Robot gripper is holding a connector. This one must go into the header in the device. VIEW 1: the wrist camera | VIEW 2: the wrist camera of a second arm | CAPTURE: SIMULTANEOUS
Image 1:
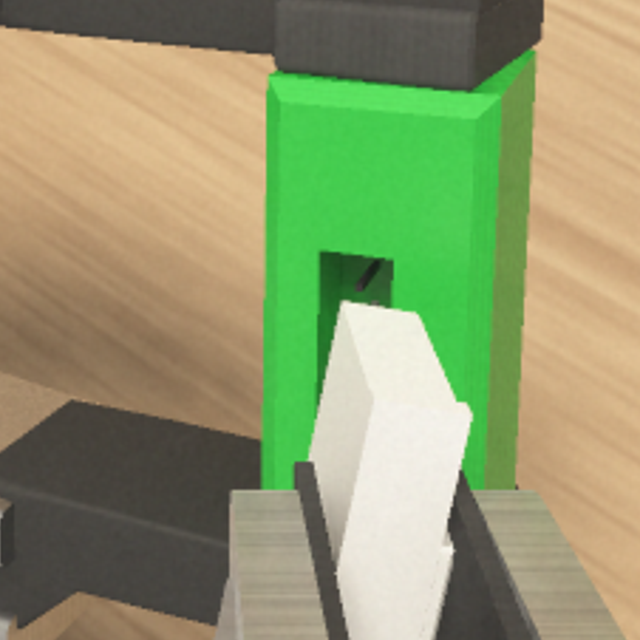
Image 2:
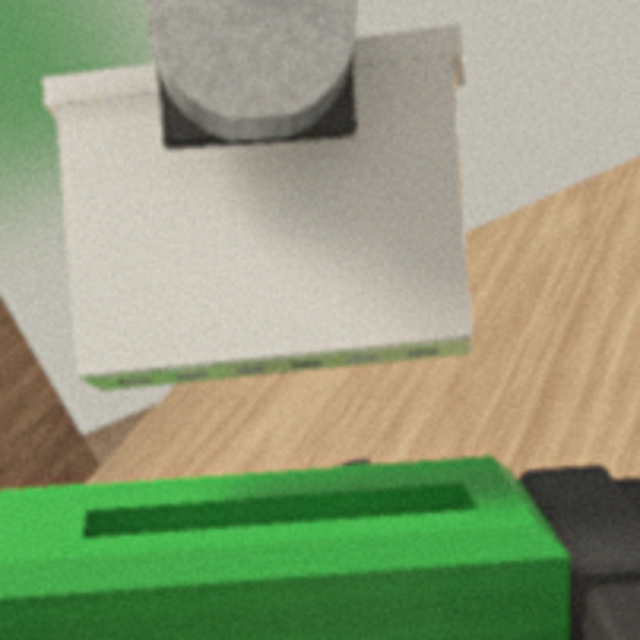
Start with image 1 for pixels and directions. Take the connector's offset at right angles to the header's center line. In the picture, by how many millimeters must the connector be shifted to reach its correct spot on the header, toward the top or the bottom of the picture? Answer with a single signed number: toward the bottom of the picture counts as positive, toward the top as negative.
-0.7 mm
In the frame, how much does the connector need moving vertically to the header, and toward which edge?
0.7 mm, toward the top edge
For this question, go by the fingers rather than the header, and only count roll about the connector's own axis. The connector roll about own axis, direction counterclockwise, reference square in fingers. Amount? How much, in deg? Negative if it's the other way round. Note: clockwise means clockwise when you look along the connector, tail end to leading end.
-10
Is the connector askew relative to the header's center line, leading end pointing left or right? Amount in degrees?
22° left
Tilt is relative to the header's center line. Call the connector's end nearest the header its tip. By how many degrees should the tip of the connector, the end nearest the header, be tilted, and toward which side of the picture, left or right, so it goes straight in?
22° to the right
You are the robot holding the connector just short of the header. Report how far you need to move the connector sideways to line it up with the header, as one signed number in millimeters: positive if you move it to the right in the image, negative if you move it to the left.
-2.2 mm
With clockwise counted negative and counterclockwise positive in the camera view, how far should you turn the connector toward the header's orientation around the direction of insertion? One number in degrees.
+10°
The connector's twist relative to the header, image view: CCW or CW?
CW
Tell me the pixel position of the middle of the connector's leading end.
(346, 454)
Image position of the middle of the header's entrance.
(352, 397)
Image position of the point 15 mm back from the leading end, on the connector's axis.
(369, 544)
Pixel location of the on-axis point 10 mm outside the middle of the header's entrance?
(323, 443)
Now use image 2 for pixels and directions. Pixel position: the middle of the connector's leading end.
(277, 367)
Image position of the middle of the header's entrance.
(277, 509)
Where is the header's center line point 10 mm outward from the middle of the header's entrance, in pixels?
(269, 375)
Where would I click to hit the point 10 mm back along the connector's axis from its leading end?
(267, 228)
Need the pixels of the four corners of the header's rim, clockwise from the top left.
(85, 509), (462, 482), (478, 510), (81, 539)
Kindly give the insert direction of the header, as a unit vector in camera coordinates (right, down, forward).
[0.06, 0.92, 0.40]
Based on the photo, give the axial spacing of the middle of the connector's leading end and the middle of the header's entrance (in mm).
10.1
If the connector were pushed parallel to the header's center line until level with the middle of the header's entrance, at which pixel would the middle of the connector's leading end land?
(284, 500)
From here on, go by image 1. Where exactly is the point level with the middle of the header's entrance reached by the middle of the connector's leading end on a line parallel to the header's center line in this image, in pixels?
(374, 408)
